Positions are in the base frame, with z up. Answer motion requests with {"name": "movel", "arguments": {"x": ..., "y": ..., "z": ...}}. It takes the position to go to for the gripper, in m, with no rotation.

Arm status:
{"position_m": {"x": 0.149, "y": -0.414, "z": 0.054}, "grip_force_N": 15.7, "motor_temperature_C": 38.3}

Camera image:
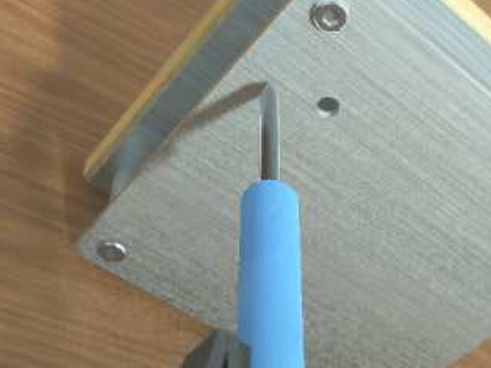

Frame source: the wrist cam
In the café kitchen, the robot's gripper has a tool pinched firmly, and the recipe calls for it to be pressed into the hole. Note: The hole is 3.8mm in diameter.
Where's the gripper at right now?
{"x": 0.149, "y": -0.414, "z": 0.054}
